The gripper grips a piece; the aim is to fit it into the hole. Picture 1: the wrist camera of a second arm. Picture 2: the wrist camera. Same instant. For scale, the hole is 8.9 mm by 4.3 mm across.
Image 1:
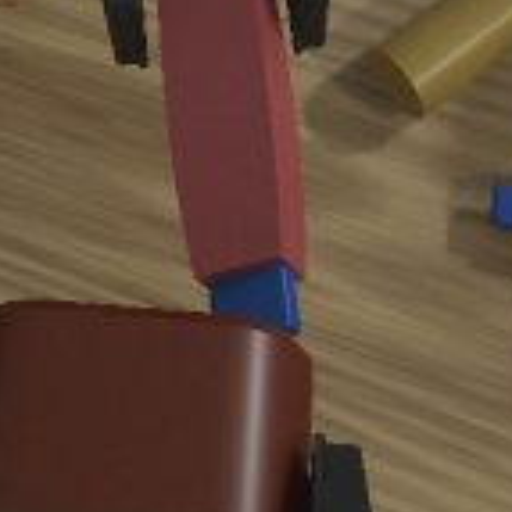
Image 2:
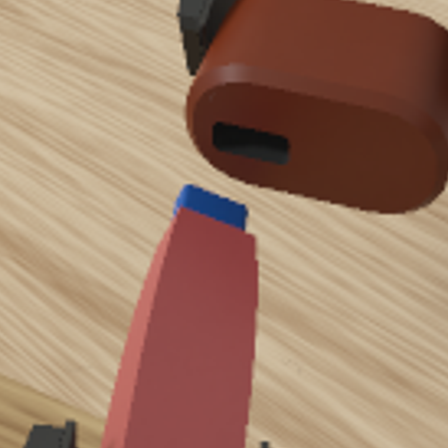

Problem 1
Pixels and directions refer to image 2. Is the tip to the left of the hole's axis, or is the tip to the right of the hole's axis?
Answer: left

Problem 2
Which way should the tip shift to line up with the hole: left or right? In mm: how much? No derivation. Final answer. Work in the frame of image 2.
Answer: right, 1.4 mm

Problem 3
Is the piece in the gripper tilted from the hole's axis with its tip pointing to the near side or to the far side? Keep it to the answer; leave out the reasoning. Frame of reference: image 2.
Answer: far side

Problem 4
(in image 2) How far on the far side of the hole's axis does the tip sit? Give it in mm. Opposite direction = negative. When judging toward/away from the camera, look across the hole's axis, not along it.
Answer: 7.1

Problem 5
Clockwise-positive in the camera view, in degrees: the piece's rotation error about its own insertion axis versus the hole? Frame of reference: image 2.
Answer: 21.7°

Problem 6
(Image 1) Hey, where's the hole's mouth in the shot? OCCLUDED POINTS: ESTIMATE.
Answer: [219, 351]

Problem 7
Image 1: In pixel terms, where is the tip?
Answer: [257, 338]

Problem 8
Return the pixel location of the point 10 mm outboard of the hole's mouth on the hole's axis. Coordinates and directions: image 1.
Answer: [228, 239]

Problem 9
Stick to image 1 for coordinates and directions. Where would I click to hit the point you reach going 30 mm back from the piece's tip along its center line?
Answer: [223, 50]

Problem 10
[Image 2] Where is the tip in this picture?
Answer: [212, 203]

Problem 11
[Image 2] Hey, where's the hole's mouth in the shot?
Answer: [250, 143]

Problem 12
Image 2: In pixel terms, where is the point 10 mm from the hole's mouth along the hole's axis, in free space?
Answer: [224, 208]

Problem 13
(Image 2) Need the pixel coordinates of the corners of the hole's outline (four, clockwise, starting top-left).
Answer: [212, 120], [290, 137], [289, 166], [211, 149]

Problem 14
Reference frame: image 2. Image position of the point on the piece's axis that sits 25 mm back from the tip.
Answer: [180, 396]

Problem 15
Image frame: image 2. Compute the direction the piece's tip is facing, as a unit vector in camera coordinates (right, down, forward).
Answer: [0.11, -0.51, 0.85]

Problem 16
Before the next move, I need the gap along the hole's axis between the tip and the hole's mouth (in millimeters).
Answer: 3.7 mm

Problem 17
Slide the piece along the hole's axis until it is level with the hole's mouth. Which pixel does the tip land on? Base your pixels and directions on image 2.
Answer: [222, 180]

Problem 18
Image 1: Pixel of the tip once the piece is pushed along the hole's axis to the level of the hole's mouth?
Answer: [255, 380]

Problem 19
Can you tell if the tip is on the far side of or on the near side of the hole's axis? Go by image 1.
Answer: far side

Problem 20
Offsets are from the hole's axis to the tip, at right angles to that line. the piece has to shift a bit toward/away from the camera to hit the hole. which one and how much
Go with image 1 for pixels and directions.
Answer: toward, 6.4 mm

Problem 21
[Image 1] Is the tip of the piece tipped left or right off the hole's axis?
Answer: right

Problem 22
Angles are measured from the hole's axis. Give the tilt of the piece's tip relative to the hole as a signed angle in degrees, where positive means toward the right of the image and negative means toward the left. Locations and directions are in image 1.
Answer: +10.3°
